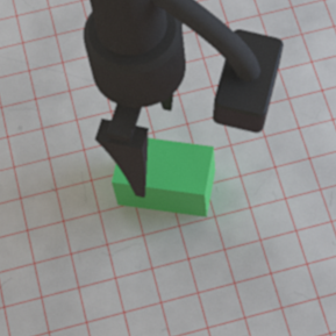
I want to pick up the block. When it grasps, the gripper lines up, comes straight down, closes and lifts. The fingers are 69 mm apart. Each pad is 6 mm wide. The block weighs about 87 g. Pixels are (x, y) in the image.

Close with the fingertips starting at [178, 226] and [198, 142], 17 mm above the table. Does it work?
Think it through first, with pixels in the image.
Way in: clear.
The fingers overlap it by 21 mm from their tips.
Width at the pads: 37 mm
Once gripped, the pads press on it head-on.
Weight: about 87 g
Center of mass: [165, 176], 18 mm horizontally from the middle of where it's gripped
The pads can hold that.
Answer: Yes
